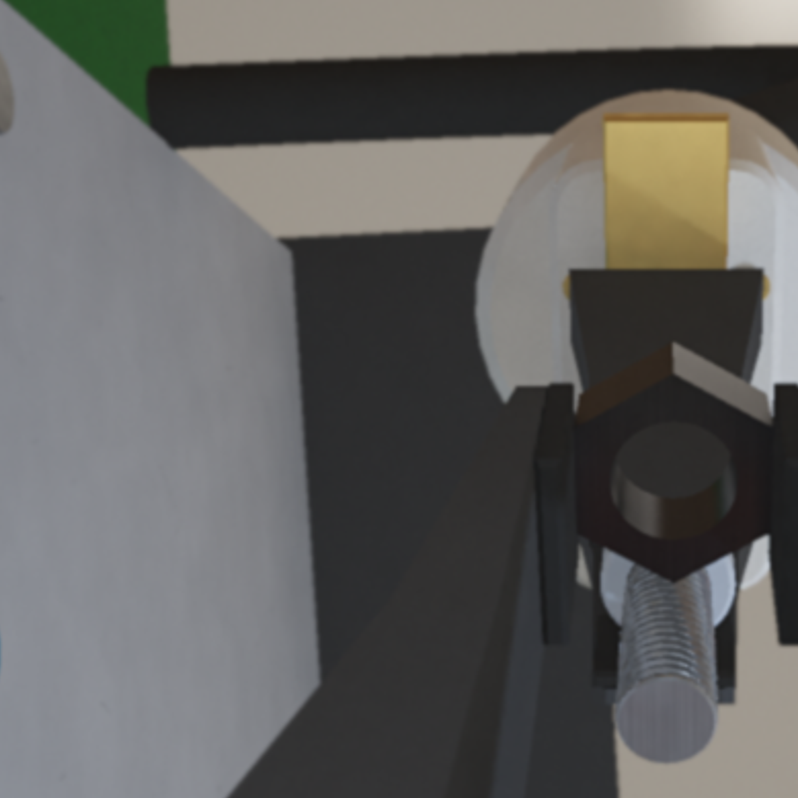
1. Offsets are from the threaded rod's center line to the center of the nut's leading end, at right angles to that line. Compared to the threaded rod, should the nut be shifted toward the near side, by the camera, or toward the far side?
Toward the far side, 28.7 mm.
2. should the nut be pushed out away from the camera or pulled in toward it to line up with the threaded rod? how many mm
pushed out away from the camera, 28.7 mm
